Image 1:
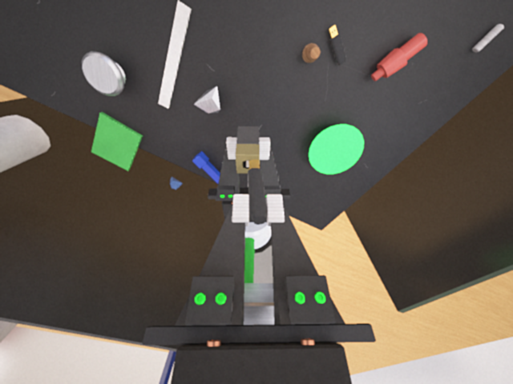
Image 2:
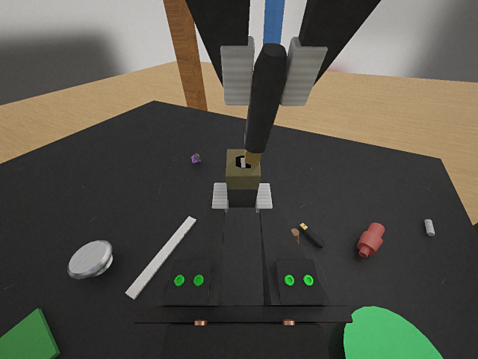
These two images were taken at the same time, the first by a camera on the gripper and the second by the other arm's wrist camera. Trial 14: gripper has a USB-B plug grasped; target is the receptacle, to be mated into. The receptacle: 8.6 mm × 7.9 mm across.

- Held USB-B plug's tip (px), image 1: [253, 163]
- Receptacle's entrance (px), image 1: [247, 164]
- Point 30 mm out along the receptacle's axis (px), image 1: [246, 195]
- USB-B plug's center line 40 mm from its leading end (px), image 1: [258, 207]
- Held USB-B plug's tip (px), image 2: [251, 159]
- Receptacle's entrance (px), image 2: [243, 161]
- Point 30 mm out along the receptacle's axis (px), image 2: [245, 112]
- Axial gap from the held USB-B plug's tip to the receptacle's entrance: 0 mm
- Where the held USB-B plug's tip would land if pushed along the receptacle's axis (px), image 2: [251, 159]
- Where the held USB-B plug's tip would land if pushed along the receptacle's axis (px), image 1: [253, 163]
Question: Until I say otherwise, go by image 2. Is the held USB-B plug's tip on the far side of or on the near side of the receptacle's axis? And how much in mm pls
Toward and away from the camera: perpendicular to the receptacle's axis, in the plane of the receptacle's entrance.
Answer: Far side, 2 mm
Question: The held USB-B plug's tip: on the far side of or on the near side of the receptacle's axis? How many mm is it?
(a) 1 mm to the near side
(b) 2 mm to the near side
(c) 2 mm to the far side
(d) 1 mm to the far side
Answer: c
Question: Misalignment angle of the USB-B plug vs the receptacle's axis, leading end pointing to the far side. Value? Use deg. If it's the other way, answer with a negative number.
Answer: -0.5
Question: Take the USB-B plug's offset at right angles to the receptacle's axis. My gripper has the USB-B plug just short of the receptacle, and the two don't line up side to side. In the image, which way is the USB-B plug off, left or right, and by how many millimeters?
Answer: Right, 4 mm
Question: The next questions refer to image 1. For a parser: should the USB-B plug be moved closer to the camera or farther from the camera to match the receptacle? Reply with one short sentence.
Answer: It should be moved farther from the camera.
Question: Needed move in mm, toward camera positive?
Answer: -1 mm
